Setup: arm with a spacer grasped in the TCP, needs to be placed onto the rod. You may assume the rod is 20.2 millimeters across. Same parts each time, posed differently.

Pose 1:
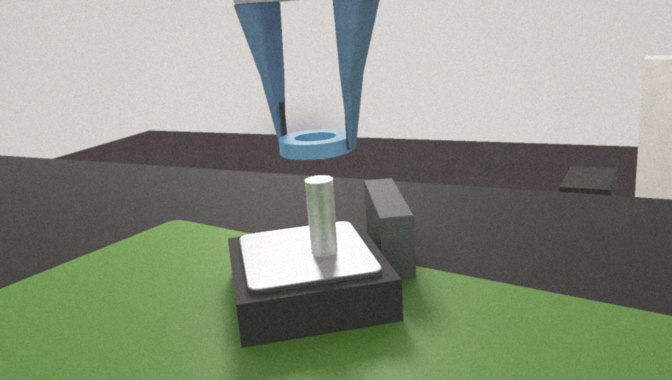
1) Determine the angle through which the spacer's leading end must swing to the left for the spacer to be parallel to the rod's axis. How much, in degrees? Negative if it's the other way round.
0

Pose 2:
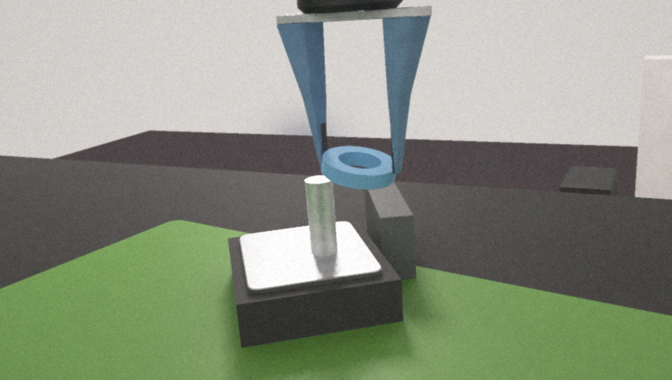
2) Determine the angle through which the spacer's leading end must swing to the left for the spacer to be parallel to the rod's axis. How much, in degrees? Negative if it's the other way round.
-10

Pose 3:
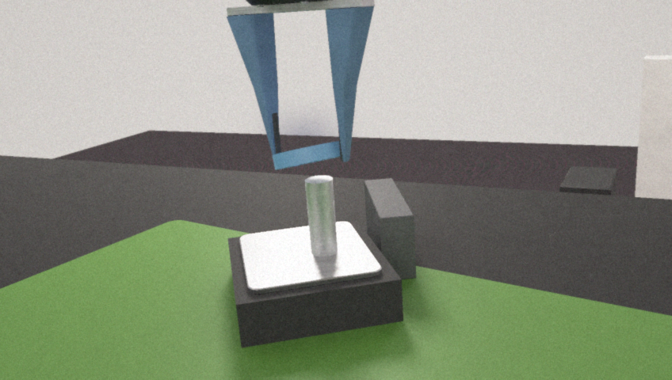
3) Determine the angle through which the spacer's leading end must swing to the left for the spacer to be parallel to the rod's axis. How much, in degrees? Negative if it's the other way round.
7

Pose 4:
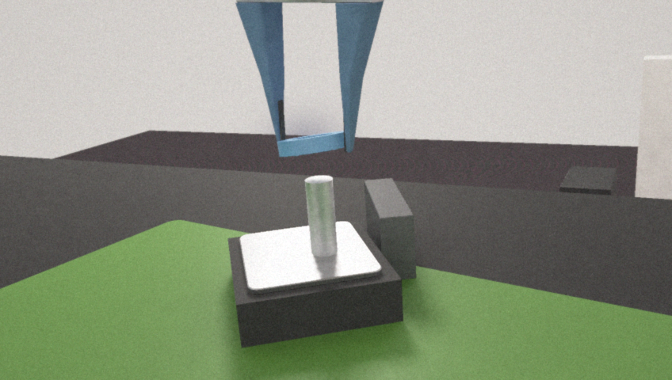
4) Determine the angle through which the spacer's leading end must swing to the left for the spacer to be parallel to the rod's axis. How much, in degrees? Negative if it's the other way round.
4

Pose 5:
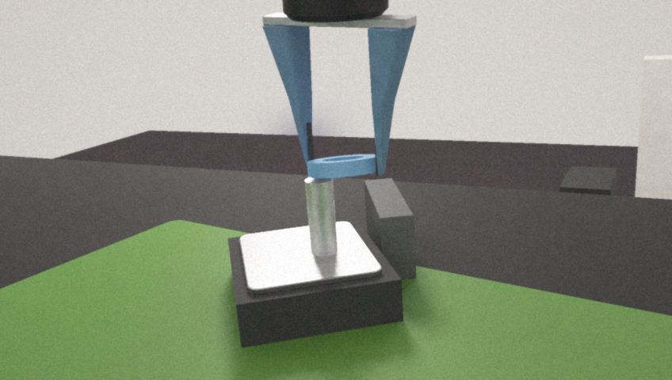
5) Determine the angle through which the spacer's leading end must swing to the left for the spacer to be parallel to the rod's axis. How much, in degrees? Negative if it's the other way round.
1

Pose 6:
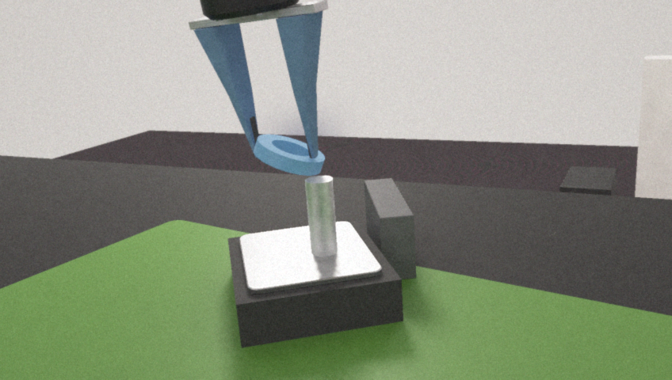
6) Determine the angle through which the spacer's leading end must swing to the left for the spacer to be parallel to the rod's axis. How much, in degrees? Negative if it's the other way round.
-22

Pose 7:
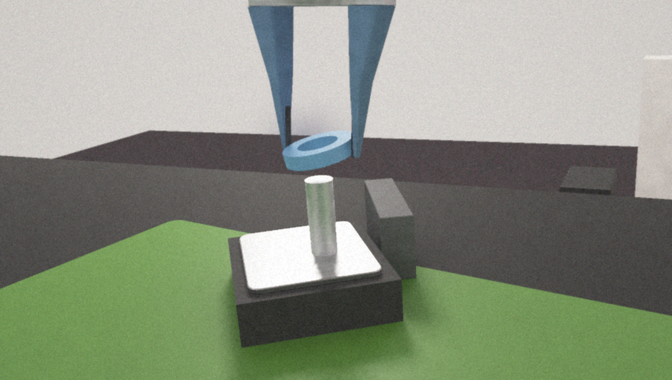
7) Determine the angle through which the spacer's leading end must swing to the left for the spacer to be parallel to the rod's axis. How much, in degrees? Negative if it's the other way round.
10

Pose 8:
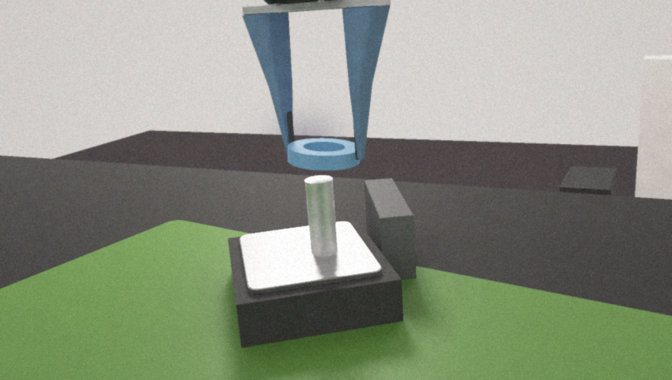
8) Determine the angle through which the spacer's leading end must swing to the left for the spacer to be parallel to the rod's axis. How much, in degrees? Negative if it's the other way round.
-5
